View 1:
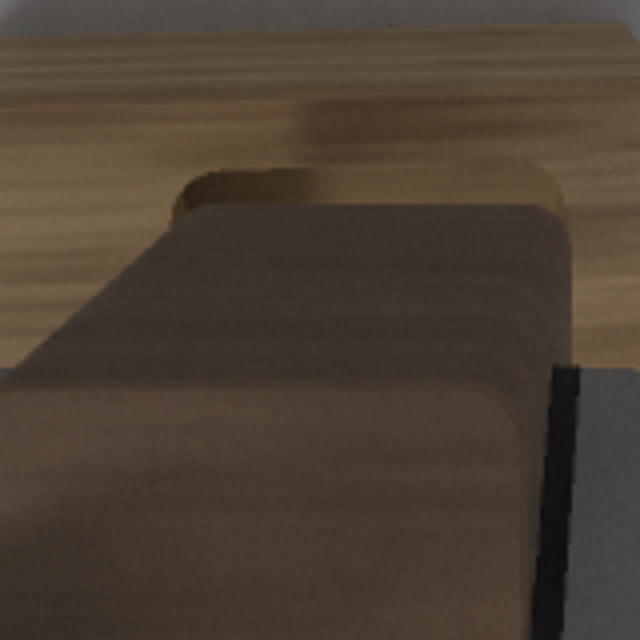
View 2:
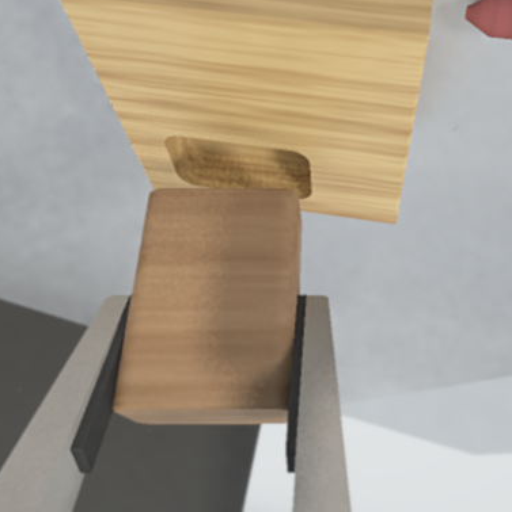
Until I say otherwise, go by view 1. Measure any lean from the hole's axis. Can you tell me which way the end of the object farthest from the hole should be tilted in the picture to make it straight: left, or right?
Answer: Right

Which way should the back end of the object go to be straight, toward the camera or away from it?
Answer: Away from the camera, by 2°.

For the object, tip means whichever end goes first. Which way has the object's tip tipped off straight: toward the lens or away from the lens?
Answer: Away from the lens, by 2°.
